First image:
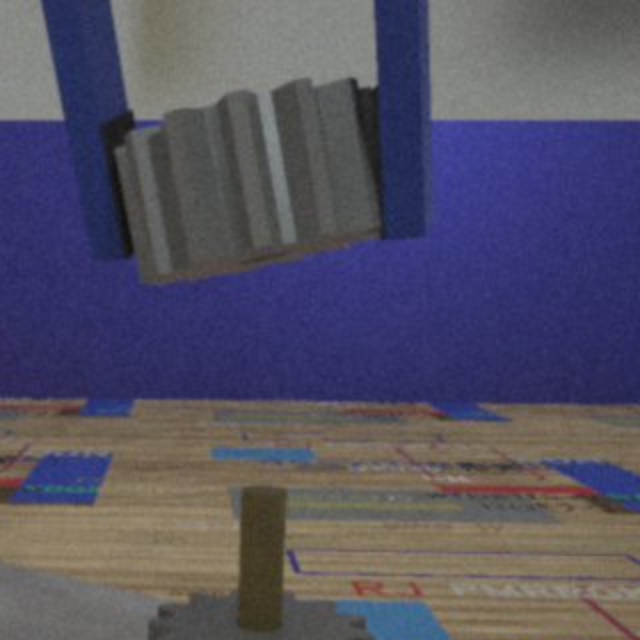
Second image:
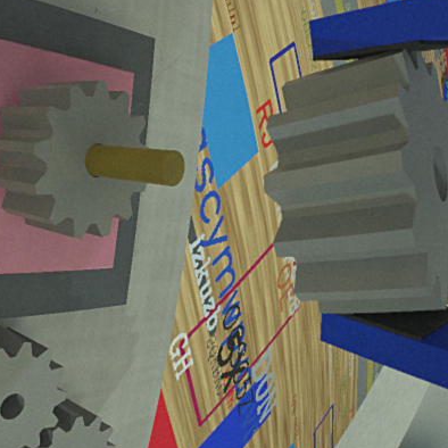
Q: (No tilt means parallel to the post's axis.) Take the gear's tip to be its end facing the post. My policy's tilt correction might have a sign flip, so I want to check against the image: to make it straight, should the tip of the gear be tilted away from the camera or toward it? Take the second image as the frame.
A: The tip should be tilted toward the camera.

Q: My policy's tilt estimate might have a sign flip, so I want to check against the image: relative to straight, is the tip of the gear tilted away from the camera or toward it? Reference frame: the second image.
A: The tip is tilted away from the camera.

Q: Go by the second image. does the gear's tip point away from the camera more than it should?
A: yes

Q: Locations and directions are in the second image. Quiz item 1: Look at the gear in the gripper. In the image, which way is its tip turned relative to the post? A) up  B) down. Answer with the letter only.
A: B

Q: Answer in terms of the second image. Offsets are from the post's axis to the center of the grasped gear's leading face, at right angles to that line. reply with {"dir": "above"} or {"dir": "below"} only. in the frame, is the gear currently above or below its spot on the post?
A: {"dir": "below"}

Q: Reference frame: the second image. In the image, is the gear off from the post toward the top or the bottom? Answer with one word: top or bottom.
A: bottom

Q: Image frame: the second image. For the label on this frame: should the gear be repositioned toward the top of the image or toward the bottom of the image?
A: Top

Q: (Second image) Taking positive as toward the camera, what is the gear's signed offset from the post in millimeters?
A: +6.0 mm

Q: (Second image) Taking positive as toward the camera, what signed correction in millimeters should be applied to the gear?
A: -6.0 mm

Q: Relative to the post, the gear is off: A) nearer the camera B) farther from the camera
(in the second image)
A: A
